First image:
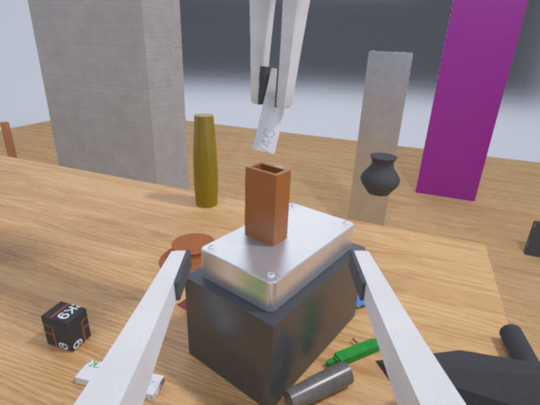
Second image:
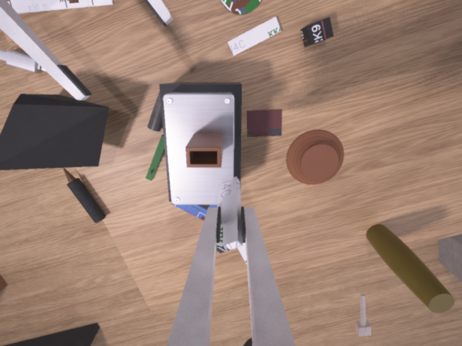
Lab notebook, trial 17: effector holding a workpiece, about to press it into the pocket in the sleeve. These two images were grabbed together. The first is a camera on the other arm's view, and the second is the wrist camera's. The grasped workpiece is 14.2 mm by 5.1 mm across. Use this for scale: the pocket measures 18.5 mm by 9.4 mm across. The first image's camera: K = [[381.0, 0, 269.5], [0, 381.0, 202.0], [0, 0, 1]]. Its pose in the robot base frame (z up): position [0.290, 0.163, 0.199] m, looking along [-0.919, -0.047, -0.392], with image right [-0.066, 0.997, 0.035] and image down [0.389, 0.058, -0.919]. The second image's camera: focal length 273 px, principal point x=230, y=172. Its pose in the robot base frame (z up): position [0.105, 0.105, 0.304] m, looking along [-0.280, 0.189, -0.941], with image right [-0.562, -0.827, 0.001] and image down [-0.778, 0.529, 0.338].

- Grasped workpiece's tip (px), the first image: x=263, y=151
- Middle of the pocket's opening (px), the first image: x=268, y=168
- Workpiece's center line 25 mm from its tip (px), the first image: x=272, y=113
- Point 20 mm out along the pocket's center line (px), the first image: x=269, y=135
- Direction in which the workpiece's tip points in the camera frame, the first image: [-0.24, 0.96, 0.12]
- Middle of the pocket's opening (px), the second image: x=203, y=157
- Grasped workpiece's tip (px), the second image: x=229, y=182
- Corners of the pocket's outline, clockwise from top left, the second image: x=189, y=150, x=217, y=150, x=217, y=164, x=190, y=164
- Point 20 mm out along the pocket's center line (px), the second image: x=200, y=167
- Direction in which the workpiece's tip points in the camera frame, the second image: [0.00, -0.64, 0.77]
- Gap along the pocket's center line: 3.6 mm
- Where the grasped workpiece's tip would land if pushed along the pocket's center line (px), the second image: x=229, y=180
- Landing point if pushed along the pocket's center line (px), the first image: x=263, y=156
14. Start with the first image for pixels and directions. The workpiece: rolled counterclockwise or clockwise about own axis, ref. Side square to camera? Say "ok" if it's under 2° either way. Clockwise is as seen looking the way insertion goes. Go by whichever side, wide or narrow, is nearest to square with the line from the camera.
Clockwise
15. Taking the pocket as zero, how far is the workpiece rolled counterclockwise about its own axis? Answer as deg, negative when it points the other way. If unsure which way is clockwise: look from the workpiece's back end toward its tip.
+31.1
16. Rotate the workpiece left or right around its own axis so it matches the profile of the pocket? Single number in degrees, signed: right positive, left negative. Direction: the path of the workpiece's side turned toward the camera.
-31.1
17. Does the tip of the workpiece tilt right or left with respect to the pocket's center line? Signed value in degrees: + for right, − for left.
-12.0
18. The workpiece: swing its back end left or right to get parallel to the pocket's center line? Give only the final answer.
Left
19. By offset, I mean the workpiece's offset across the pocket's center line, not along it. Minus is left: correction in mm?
3.3 mm
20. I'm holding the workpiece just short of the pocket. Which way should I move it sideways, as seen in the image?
Right.
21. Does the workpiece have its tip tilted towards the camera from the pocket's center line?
Yes
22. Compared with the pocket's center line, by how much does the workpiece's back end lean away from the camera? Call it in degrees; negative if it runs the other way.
+15.8
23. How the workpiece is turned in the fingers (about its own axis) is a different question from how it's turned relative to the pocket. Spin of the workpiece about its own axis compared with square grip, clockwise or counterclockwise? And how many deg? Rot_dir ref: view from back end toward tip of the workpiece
Counterclockwise, 31.1°
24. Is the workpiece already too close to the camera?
No
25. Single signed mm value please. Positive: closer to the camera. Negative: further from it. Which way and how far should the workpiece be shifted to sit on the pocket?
23.8
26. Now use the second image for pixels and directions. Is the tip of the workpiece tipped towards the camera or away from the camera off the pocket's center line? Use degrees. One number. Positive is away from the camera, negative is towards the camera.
-19.5
